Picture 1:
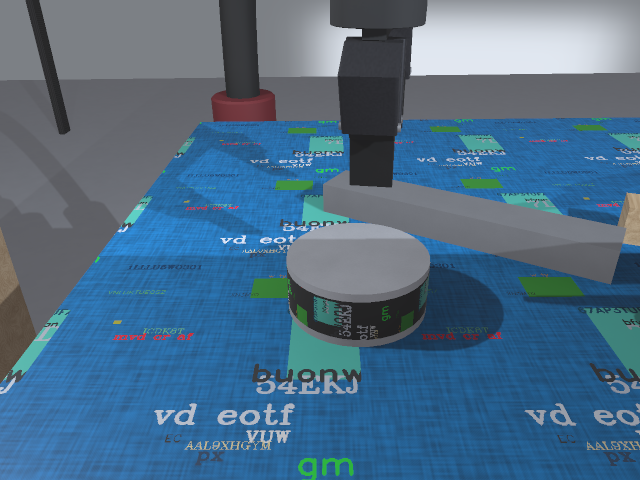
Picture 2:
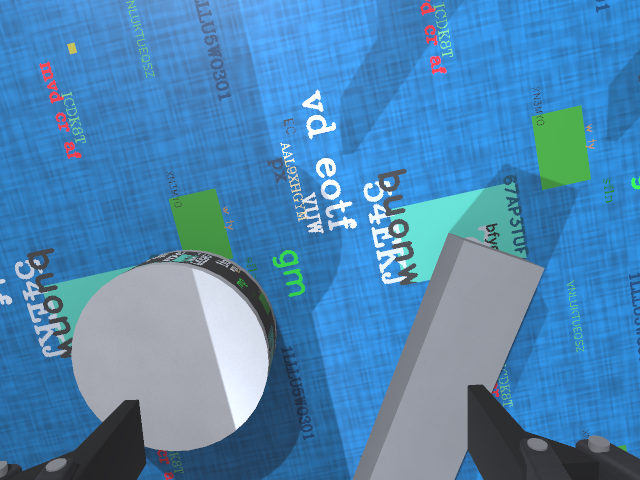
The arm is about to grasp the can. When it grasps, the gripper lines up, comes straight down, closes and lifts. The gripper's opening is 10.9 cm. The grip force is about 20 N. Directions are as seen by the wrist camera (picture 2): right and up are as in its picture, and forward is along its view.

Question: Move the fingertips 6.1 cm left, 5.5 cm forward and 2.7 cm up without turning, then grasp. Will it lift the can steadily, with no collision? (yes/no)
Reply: yes

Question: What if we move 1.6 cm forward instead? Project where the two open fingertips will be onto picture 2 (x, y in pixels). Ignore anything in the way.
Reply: [159, 414] and [453, 401]

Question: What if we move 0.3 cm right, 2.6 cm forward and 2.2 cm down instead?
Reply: [175, 460] and [453, 448]

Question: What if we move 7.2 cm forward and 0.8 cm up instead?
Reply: [199, 355] and [420, 345]

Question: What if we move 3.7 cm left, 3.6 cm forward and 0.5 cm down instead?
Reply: [89, 408] and [350, 396]
